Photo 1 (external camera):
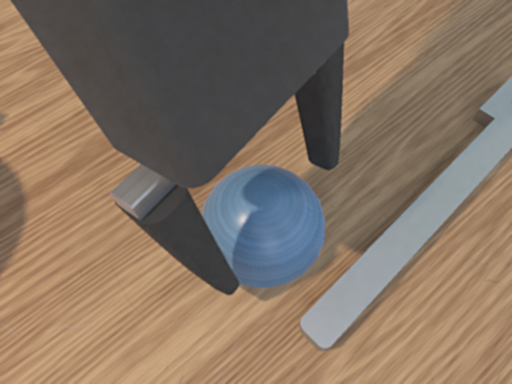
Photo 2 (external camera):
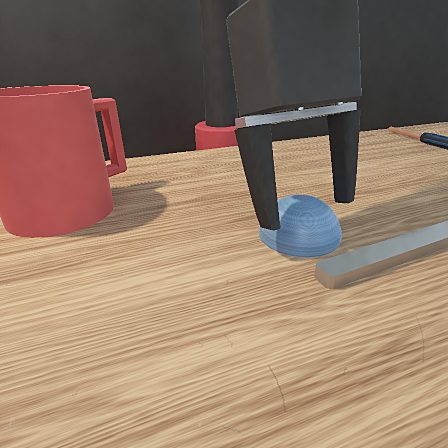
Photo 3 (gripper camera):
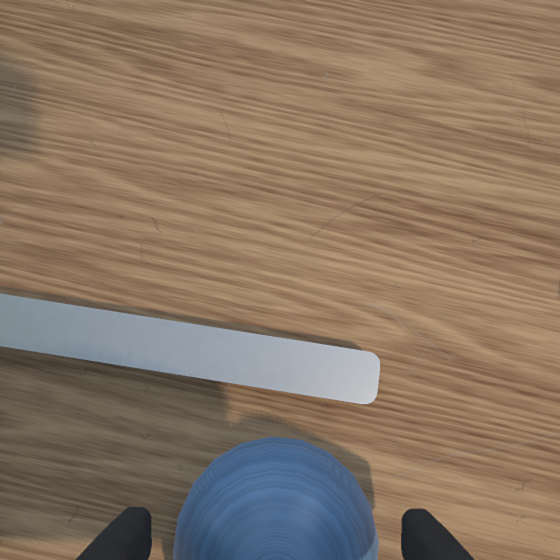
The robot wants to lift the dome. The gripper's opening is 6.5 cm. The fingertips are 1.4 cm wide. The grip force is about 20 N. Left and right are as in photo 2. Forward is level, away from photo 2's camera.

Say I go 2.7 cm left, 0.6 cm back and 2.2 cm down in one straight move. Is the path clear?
No.
